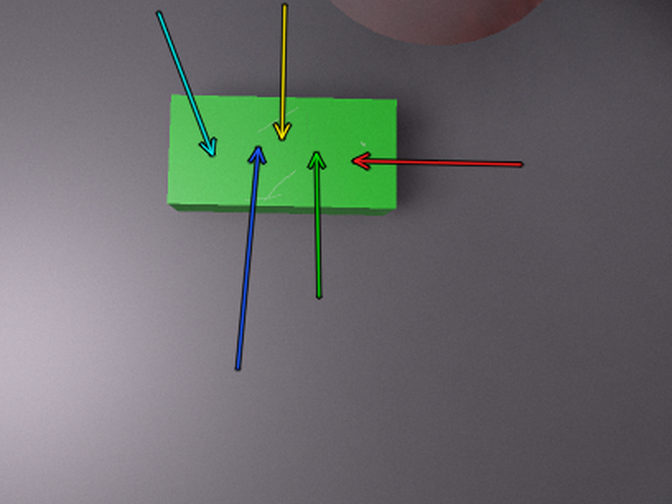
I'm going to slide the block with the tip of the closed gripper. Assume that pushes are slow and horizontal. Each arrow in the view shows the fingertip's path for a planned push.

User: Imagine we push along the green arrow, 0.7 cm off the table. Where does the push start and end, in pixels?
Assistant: From (319, 296) to (316, 153)

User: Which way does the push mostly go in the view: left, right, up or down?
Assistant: up

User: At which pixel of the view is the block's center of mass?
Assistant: (282, 158)

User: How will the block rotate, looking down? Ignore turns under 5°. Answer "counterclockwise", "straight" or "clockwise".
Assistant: counterclockwise
